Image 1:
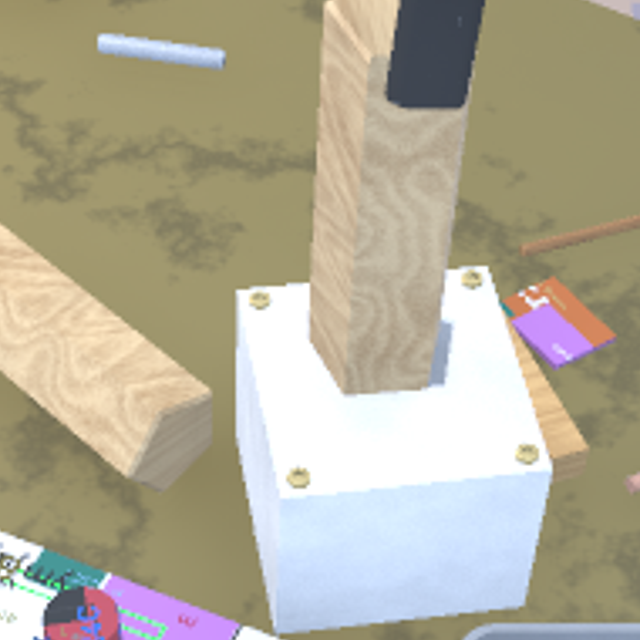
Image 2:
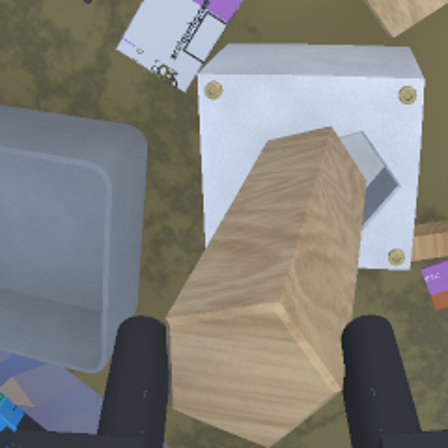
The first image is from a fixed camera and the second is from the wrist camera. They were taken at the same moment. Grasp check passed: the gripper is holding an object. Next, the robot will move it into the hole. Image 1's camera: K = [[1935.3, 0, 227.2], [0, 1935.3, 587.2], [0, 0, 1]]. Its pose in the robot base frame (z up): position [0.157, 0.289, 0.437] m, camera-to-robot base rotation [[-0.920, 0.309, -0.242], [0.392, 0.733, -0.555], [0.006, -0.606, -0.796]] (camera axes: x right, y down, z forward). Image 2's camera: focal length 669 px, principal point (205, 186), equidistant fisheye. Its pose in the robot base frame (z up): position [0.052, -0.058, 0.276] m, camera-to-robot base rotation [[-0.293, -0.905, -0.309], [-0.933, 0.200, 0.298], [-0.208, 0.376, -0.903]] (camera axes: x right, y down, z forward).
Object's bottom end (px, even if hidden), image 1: (376, 352)
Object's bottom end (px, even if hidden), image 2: (311, 174)
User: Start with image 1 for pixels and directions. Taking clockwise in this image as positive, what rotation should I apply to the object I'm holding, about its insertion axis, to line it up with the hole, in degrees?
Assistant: -2°
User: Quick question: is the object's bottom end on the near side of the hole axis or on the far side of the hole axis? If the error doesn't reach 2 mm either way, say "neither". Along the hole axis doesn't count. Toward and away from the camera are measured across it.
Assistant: Near side
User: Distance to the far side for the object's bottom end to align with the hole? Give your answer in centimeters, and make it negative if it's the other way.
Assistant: +1.2
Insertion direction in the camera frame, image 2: [0.21, -0.38, 0.90]
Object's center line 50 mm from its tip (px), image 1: (389, 215)
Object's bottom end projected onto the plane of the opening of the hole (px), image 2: (312, 165)
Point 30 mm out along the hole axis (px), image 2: (340, 220)
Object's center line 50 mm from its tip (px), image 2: (290, 239)
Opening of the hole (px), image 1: (390, 344)
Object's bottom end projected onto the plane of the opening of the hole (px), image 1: (374, 374)
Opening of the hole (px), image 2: (342, 184)
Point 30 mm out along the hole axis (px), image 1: (399, 262)
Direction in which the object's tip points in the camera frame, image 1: [0.00, 0.57, 0.82]
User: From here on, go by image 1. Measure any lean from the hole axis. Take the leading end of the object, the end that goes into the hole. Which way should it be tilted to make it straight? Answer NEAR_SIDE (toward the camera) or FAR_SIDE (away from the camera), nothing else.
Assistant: NEAR_SIDE
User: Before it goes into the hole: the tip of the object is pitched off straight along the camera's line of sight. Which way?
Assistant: Away from the lens
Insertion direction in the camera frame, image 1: [-0.01, 0.61, 0.80]
